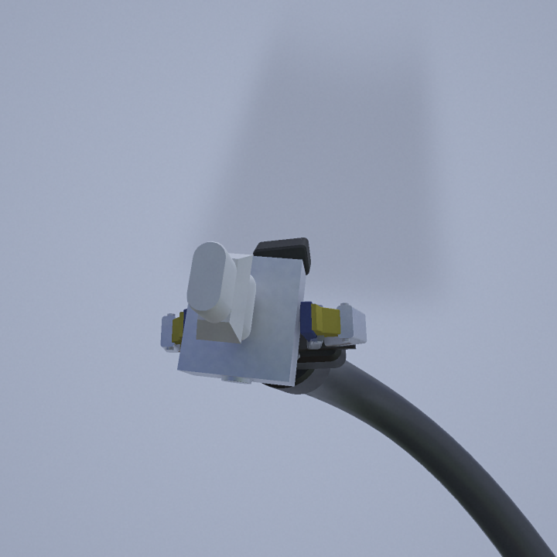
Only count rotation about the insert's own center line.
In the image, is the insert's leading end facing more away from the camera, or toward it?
Toward
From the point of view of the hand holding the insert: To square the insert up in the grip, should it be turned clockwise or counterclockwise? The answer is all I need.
Clockwise
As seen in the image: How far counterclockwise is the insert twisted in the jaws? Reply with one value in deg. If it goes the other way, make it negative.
-8
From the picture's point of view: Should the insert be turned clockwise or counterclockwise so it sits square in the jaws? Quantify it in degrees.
Counterclockwise, 8 deg
